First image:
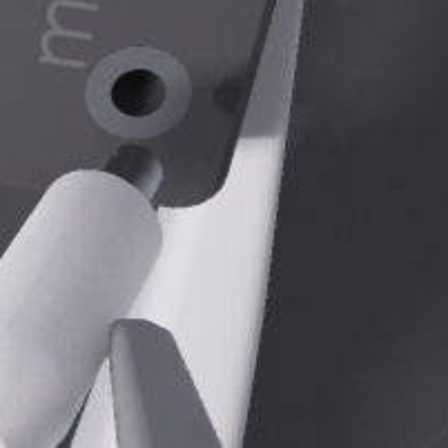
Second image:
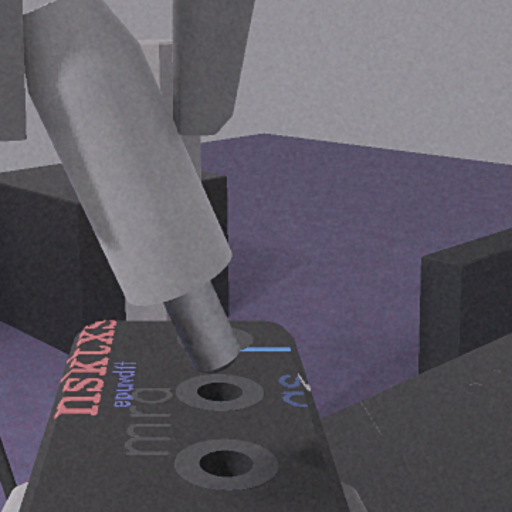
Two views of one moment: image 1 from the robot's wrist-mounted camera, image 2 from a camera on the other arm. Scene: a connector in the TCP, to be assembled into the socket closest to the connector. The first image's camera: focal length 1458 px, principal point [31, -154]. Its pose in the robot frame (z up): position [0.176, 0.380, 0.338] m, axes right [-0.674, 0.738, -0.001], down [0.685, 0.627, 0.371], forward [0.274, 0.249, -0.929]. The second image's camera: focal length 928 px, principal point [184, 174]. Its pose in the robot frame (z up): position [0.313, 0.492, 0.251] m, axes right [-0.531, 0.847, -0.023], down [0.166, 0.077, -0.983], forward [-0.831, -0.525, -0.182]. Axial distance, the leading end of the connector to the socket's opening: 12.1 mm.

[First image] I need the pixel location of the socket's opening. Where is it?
[138, 92]
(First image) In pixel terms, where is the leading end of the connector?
[138, 163]
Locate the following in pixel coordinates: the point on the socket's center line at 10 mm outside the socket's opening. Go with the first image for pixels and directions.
[147, 145]
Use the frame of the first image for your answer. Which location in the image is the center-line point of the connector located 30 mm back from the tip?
[23, 355]
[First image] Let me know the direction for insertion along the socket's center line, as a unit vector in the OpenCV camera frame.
[-0.02, -0.38, 0.93]
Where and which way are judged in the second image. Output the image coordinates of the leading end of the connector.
[219, 363]
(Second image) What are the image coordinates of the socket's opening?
[226, 463]
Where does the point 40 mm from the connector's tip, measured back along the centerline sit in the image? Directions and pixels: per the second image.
[61, 17]
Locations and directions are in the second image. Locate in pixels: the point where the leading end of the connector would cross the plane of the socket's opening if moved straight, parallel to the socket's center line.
[218, 467]
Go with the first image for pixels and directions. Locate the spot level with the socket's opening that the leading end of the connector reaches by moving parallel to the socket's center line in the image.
[128, 99]
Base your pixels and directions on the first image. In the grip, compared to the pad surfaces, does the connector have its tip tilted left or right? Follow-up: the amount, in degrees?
right, 23.6 degrees
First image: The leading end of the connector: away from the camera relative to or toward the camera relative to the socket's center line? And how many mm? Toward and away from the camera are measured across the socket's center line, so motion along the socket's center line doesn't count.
away, 0.6 mm
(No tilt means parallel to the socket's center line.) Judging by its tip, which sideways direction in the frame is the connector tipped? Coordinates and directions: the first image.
Right
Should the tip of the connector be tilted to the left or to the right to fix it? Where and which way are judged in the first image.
The tip should be tilted to the left.
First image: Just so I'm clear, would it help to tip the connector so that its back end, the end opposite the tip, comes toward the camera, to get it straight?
No
